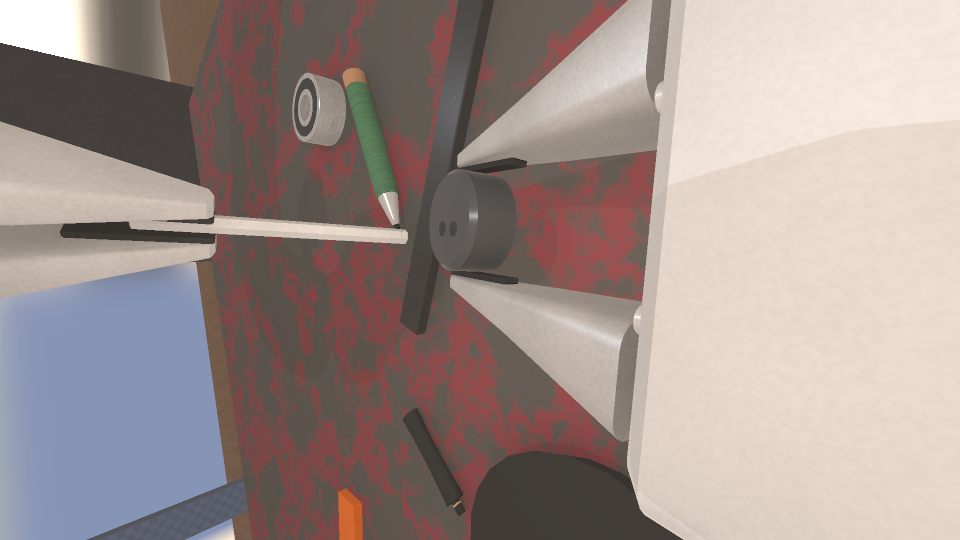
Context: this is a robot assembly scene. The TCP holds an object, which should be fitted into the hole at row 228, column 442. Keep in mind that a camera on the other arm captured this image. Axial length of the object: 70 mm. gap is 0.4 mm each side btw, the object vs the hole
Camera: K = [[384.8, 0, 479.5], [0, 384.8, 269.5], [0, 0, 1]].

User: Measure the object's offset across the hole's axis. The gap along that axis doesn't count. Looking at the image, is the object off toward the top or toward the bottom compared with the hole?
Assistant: It's off toward the bottom of the image.

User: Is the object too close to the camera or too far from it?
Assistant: Too far
